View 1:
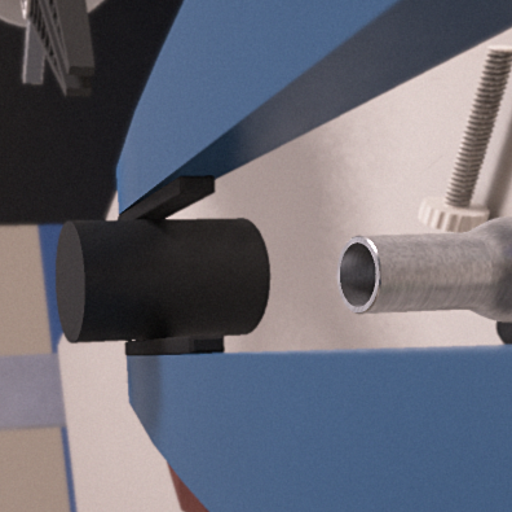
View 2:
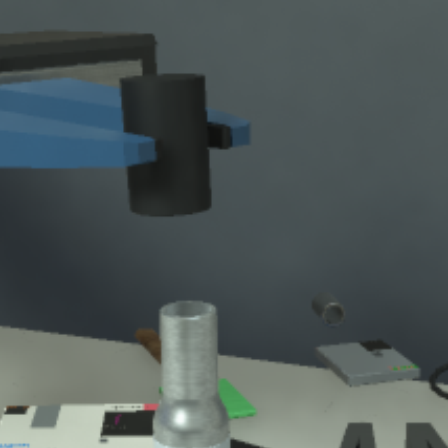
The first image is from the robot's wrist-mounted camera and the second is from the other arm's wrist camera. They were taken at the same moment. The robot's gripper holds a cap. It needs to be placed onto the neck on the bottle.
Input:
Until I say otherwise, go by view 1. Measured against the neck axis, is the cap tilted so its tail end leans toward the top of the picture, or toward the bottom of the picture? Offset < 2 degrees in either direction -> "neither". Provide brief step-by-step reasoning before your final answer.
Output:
Leading end at x=242, y=276
20 mm back along its center line: x=115, y=280
If it were straight, that would be at x=113, y=281
The difference has a component of 0.6 px toward the top of the picture
At about 6.83 px/mm, that's 0.6 / 6.83 = 0.1 mm
Its tail end leans asin(0.1 / 20) = 0° that way
So: neither
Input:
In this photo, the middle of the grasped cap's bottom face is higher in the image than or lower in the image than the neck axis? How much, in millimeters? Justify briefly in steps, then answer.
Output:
Leading end at x=242, y=276, neck at x=357, y=274
Gap along the axis ≈ 21.4 mm
Pushed straight on, it lands at x=373, y=272
Its miss has a component of 2.3 px toward the top of the picture
Scale that way ≈ 6.35 px/mm
Offset = 2.3 / 6.35 = 0.4 mm
So: 0.4 mm higher
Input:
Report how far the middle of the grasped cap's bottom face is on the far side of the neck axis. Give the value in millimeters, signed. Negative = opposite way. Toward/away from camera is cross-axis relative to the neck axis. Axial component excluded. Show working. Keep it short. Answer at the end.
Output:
View 1: leading end at x=242, y=276, neck at x=357, y=274
View 2: leading end at x=170, y=208, neck at x=188, y=309
Let g be the gap along the axis, d the offset away from view 1's camera, and s the offset downward in view 1
s ≈ -0.4 mm
In view 1 it looks 15.9 mm out along the axis: 0.86 g + 0.52 d = 15.9
In view 2 it looks 21.5 mm out along the axis: 0.96 g - 0.23 d + 0.18 s = 21.5
Solving: g = 21.3 mm, d = -4.7 mm
So: -4.7
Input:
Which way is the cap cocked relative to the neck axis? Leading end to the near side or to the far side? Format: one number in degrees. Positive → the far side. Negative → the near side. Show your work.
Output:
If it were straight, the cap would be seen about 66° from end-on
It's seen about 64° from end-on
Its tail end leans 66 - 64 = 2° to the near side, so its leading end points to the far side
So: 2
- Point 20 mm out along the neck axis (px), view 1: x=239, y=279
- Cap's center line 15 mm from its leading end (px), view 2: x=166, y=137
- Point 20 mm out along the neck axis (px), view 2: x=185, y=218
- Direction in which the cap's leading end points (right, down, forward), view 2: [0.03, 0.93, 0.37]
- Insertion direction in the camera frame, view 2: [-0.01, 0.92, 0.40]
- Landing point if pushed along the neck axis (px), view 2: x=174, y=305
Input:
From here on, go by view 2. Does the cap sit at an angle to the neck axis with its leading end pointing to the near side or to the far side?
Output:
Near side
